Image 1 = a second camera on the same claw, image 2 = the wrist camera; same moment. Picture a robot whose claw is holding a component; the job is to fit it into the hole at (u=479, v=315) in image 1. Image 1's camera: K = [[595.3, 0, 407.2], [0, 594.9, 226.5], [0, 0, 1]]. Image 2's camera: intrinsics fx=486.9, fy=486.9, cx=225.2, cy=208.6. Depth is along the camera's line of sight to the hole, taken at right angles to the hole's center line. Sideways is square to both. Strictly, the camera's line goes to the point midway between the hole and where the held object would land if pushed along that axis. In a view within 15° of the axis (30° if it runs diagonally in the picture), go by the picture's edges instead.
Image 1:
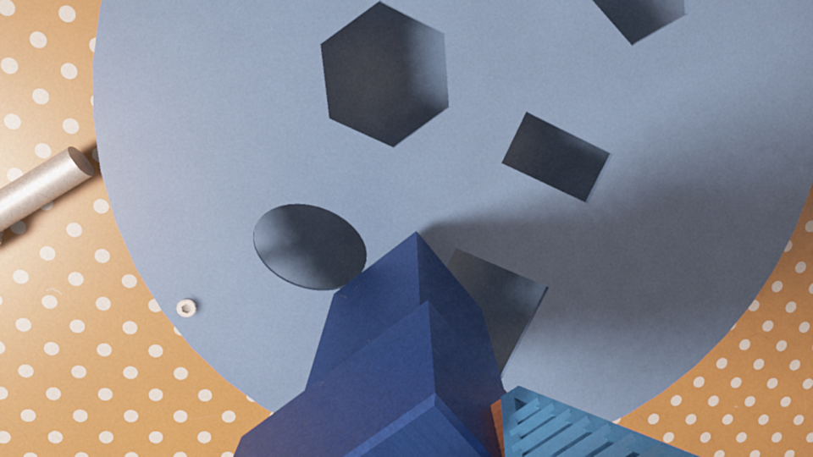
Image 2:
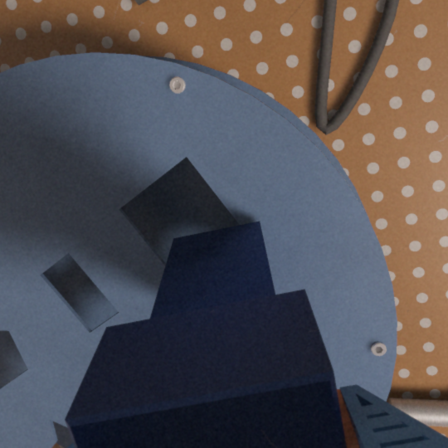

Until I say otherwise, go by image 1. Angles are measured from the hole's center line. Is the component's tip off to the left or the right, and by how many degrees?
The right, 9°

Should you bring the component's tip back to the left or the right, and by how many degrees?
The left, 9°

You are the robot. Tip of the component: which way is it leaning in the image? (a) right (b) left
a

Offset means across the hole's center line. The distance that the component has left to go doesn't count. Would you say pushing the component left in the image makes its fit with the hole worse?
Yes

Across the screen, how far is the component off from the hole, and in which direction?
19 mm to the left

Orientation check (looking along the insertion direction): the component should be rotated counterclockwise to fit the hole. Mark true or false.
True

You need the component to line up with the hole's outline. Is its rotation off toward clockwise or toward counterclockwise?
It's off toward clockwise.

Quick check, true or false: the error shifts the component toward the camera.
True

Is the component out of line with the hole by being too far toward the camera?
Yes
